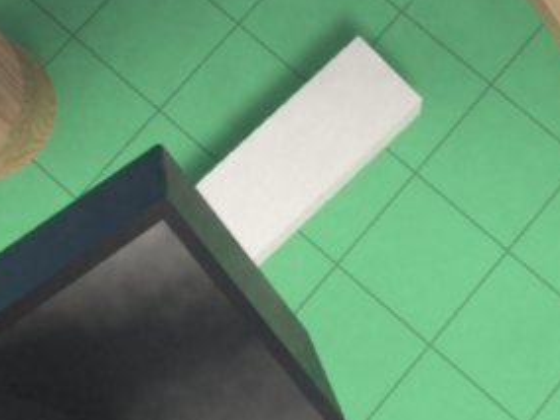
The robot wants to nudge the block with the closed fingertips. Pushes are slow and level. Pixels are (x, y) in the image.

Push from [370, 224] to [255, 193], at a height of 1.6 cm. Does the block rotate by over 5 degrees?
Yes
